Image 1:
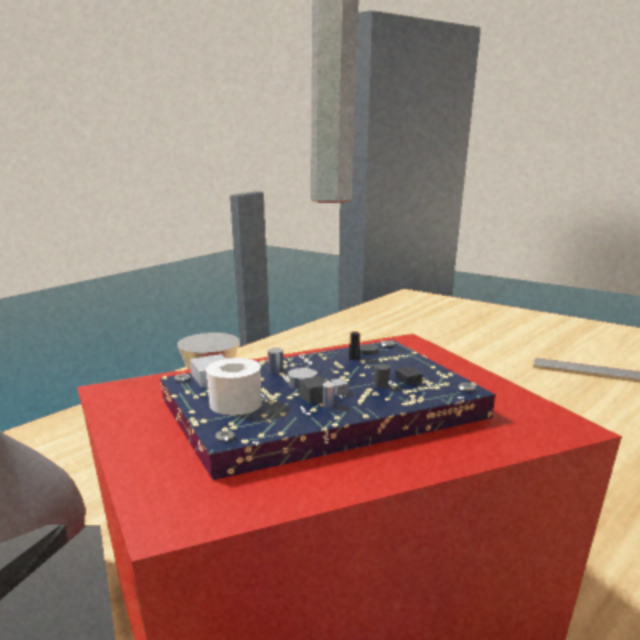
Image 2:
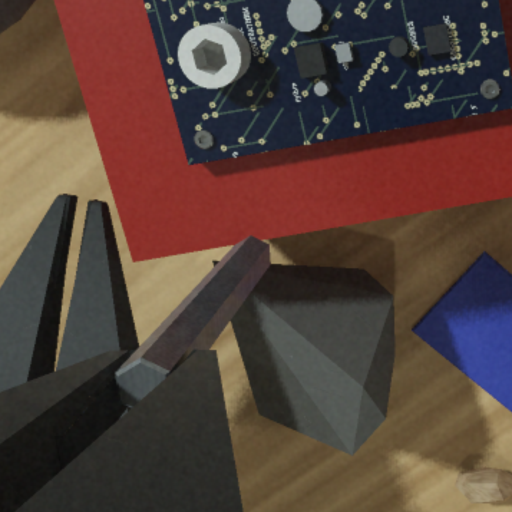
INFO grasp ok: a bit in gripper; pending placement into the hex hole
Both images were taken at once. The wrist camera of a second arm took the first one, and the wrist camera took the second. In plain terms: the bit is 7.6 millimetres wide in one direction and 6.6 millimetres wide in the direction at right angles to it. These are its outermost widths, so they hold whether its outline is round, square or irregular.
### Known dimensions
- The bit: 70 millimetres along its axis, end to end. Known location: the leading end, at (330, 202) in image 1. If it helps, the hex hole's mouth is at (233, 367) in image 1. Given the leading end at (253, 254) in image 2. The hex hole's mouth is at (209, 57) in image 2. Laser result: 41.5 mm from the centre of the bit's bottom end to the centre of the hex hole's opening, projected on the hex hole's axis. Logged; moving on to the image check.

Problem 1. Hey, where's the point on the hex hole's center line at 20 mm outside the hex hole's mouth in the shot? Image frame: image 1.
(227, 288)

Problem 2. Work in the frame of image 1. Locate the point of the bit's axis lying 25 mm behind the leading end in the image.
(334, 33)

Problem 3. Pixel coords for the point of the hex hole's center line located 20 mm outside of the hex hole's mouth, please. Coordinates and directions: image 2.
(183, 65)

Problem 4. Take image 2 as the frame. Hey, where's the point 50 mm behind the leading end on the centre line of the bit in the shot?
(185, 336)

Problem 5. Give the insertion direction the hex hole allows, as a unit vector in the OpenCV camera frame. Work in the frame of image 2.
[-0.03, -0.30, 0.95]

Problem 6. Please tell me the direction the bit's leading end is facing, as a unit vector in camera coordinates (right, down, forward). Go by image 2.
[-0.06, -0.26, 0.96]

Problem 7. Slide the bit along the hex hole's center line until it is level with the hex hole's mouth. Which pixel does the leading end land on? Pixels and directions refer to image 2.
(292, 203)

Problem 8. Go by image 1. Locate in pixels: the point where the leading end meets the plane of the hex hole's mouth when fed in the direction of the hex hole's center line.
(329, 412)

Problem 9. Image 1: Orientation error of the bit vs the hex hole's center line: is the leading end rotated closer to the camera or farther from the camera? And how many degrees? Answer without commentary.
closer, 3°

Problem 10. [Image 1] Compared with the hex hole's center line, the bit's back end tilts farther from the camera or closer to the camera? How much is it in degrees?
farther, 3°

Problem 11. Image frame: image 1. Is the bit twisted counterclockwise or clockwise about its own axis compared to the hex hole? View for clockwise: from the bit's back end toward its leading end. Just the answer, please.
clockwise

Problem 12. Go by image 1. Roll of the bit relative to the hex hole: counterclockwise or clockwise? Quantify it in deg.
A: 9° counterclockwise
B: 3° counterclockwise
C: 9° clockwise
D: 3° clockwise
C

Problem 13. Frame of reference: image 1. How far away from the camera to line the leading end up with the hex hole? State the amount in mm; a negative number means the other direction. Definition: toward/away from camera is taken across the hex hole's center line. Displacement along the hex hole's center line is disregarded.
30

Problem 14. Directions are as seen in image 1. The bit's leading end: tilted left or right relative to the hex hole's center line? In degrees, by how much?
left, 1°

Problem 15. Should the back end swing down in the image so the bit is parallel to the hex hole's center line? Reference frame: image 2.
yes

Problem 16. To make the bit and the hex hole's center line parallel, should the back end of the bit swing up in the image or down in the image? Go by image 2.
down

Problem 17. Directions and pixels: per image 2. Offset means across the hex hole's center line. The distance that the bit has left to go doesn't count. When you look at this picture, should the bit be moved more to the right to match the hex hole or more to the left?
left

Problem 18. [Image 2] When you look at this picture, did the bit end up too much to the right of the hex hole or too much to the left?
right

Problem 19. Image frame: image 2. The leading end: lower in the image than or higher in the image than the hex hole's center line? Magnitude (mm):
lower, 33 mm

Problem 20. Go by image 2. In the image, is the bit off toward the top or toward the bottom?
Bottom
